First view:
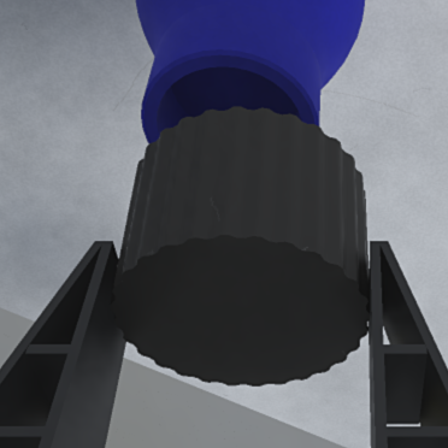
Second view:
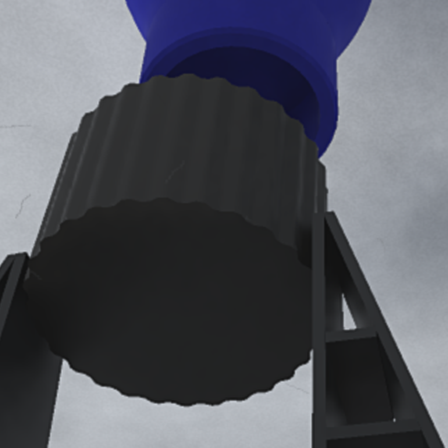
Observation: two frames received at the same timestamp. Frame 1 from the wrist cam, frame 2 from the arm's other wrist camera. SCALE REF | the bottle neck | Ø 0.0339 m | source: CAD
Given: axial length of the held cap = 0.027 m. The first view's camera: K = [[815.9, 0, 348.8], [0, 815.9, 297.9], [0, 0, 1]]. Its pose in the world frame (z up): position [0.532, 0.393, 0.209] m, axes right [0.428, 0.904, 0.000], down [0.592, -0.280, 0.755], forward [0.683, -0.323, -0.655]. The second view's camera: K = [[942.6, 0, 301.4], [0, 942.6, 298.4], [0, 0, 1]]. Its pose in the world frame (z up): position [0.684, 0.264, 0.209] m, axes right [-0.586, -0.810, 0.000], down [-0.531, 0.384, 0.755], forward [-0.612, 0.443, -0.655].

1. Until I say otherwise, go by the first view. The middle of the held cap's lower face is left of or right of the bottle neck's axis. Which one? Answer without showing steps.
right
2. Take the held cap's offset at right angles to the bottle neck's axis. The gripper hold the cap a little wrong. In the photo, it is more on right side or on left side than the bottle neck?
Right side
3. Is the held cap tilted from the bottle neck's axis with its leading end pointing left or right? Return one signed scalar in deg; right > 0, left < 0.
-2
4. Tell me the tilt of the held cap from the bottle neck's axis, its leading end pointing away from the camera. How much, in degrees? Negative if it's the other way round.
-3
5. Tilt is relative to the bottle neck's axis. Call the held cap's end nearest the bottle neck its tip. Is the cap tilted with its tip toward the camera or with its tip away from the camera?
It's tilted 3° with its tip toward the camera.
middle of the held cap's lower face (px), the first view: (251, 196)
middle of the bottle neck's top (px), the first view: (230, 130)
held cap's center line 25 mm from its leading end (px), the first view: (243, 310)
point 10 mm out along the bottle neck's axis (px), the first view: (225, 163)
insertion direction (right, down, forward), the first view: [0.00, -0.76, 0.66]
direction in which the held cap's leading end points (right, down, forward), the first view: [-0.02, -0.80, 0.60]
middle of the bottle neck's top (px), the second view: (237, 117)
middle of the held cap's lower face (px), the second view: (197, 187)
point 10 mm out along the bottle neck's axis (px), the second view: (234, 156)
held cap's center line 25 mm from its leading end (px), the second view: (177, 303)
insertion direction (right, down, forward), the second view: [0.00, -0.76, 0.66]
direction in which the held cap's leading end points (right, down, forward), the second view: [0.03, -0.71, 0.70]
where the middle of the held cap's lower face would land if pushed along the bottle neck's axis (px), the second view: (204, 116)
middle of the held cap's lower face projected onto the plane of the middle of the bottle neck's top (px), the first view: (258, 135)
